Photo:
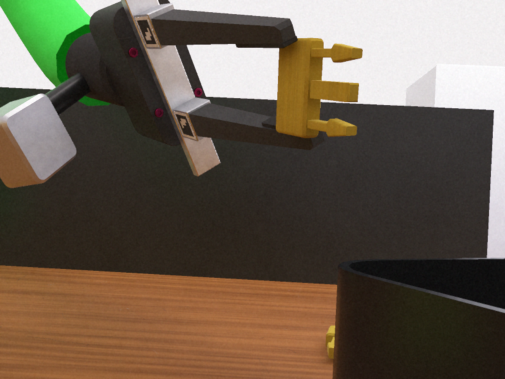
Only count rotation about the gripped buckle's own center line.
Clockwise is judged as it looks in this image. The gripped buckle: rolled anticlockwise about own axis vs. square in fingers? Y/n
no
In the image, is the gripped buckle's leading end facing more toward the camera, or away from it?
toward
